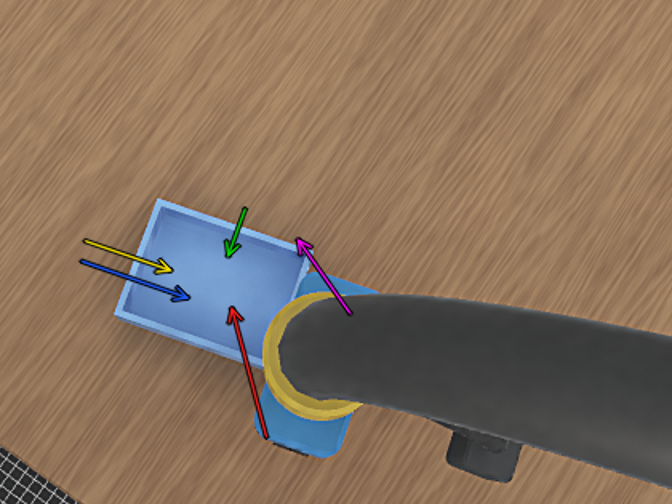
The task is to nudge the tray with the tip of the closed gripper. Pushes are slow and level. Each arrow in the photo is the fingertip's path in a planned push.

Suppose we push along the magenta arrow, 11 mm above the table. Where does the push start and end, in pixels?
From (350, 313) to (298, 240)

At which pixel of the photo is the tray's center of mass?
(215, 287)

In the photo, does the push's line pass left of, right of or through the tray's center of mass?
Right of it

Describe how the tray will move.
It slides, and turns counterclockwise by about 20° (seen from above).
